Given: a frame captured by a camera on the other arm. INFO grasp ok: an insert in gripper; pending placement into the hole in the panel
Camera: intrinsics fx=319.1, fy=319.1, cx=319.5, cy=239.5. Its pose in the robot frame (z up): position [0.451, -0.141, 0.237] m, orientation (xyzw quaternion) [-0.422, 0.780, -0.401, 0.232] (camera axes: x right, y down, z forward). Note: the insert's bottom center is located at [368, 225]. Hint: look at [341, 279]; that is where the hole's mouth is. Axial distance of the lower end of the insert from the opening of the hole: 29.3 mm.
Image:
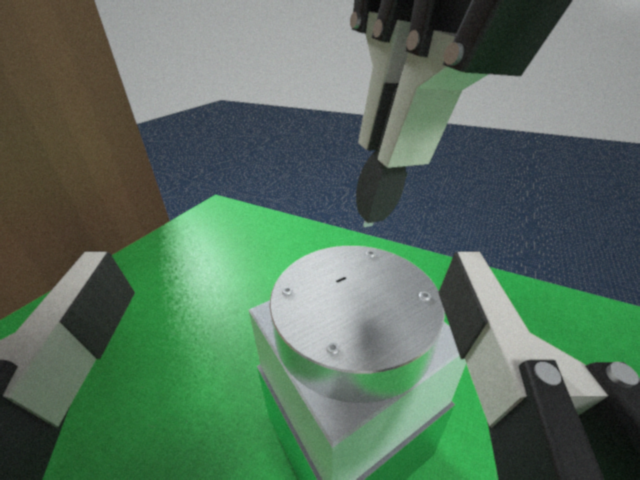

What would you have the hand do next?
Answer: Tilt the insert's top 10° to the left and 3° away from the viewer, pivoting on its bottom. Twist it 7° anticlockwise, as seen from its top. Shift the insert 11.2 mm to the left and 3.6 mm toward the viewer. Then push it straight in.
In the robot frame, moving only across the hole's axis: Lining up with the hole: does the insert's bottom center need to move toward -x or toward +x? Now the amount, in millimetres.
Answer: +x, 4.2 mm
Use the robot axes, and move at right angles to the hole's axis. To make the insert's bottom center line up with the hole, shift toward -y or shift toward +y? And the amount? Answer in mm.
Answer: +y, 10.9 mm
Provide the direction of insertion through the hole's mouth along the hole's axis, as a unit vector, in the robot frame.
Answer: [0.00, 0.00, -1.00]
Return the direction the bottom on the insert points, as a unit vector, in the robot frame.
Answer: [0.16, 0.10, -0.98]
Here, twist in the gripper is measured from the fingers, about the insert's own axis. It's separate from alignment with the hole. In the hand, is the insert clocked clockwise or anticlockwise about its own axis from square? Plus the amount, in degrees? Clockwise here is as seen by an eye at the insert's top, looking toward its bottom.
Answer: Can't tell exactly from this view: probably between 7° clockwise and 28° anticlockwise. A closer look or another angle would help.
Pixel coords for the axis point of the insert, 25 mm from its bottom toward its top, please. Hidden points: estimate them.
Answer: [383, 175]
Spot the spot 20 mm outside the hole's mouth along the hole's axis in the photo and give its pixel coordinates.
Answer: [341, 246]
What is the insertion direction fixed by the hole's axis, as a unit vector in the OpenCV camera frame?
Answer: [0.02, 0.82, 0.57]
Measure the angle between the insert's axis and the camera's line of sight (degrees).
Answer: 56°
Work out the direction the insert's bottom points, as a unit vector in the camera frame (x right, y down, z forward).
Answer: [-0.15, 0.76, 0.63]
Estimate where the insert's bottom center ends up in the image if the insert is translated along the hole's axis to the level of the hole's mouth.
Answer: [364, 276]
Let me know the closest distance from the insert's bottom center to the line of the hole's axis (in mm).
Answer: 11.7 mm
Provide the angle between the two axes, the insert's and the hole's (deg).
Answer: 11°
